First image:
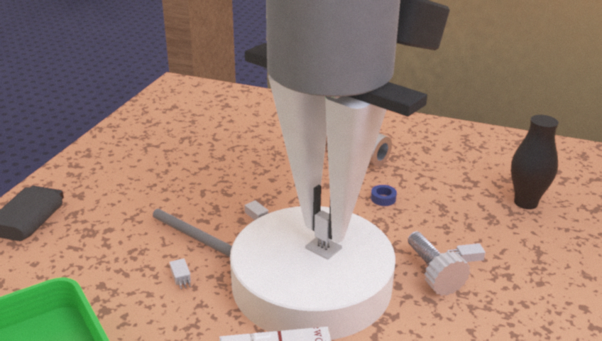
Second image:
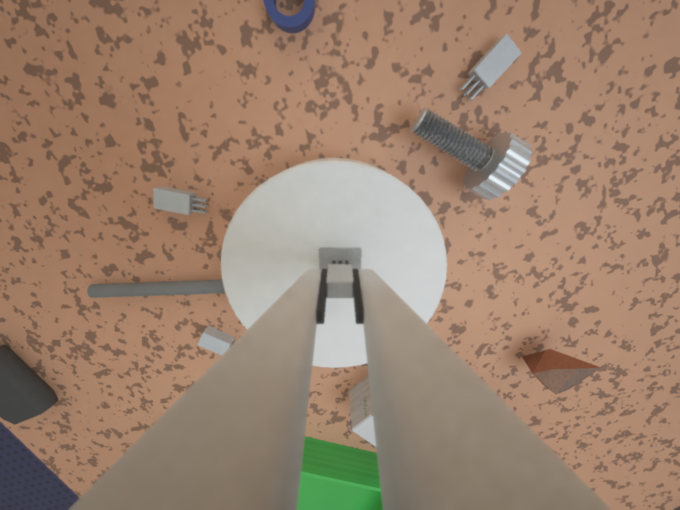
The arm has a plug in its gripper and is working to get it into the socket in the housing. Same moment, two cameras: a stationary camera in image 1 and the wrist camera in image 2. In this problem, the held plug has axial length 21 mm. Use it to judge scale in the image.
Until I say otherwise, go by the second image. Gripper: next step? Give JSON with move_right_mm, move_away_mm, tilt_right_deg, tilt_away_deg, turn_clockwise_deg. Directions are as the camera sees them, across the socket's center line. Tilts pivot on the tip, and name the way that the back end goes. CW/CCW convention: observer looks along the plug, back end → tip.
{"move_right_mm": 0.1, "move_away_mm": 0.0, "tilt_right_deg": 0, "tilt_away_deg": 0, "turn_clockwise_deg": 0}
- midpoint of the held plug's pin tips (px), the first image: (323, 245)
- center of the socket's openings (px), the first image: (323, 246)
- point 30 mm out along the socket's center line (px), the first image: (325, 201)
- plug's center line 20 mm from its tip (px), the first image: (324, 216)
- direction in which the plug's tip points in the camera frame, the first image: [-0.01, 0.85, 0.52]
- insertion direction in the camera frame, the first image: [-0.01, 0.85, 0.52]
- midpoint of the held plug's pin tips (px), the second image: (340, 265)
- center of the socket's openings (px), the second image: (340, 265)
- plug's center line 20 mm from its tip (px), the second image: (339, 288)
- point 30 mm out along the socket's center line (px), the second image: (340, 304)
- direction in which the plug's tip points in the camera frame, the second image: [0.00, -0.35, 0.94]
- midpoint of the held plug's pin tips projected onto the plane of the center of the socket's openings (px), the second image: (340, 265)
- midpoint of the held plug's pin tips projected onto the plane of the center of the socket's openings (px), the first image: (323, 246)
